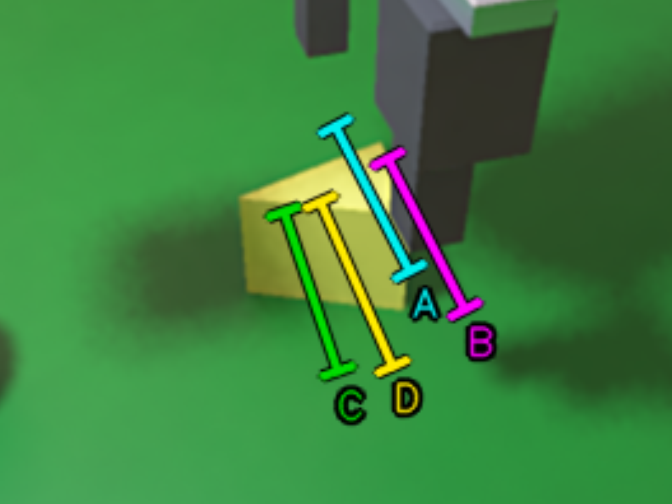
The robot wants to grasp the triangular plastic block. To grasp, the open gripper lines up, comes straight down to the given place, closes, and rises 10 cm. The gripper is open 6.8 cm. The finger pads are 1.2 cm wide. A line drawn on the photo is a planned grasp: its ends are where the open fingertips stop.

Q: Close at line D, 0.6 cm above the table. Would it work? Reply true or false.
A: true
